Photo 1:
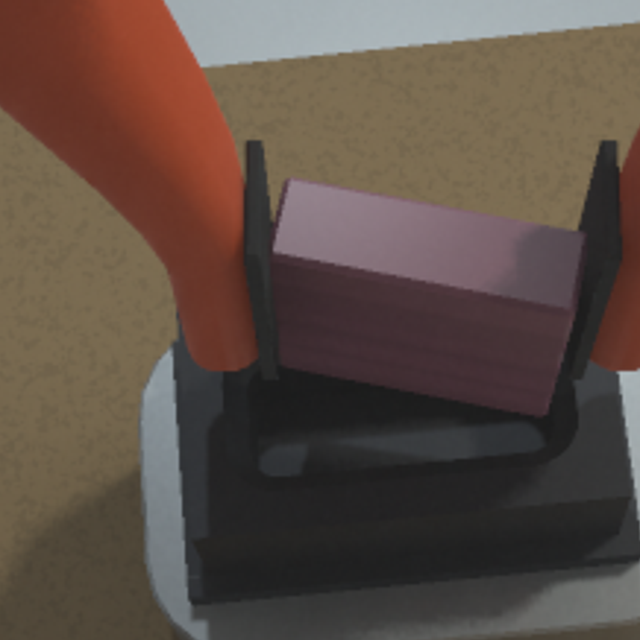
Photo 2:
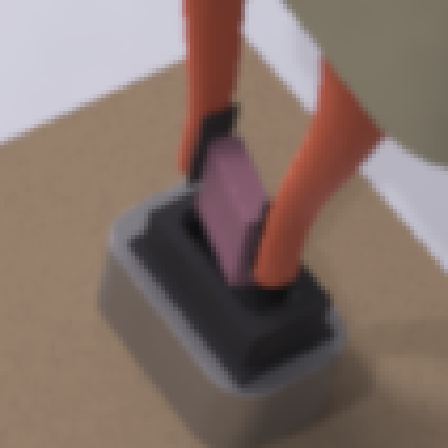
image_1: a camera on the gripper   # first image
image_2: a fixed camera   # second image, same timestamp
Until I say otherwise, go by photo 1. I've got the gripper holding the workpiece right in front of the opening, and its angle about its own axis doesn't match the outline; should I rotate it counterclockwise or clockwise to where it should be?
Rotate it 17° counterclockwise.
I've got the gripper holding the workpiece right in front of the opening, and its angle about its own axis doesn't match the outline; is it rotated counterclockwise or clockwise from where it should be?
It's rotated 17° clockwise from where it should be.
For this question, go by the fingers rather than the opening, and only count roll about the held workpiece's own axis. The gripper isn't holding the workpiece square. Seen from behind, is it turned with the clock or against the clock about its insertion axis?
It's turned with the clock.
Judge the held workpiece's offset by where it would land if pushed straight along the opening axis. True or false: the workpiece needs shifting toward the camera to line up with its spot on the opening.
True
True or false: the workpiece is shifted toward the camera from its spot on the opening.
False
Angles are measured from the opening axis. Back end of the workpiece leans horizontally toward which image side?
Right
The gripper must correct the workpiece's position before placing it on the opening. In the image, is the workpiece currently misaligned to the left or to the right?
To the right
